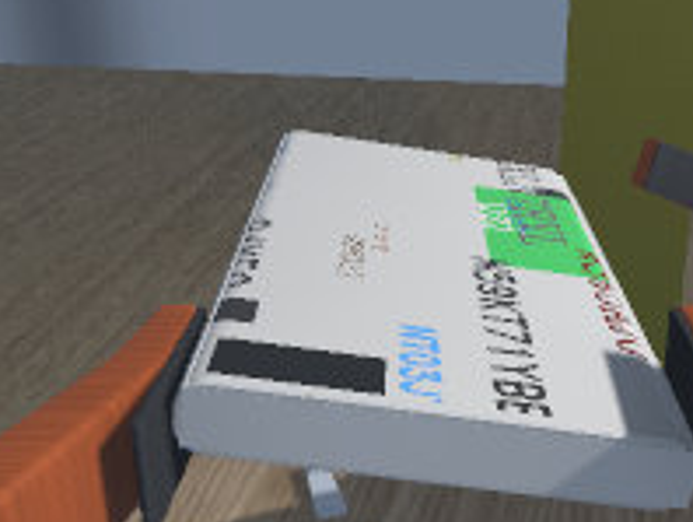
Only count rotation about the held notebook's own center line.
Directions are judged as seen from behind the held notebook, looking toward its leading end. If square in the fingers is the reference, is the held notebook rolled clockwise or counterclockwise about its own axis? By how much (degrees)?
clockwise, 9 deg
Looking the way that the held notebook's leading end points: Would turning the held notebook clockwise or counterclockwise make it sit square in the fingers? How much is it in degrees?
counterclockwise, 9 deg
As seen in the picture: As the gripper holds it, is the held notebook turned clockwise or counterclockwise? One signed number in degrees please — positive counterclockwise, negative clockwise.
-9
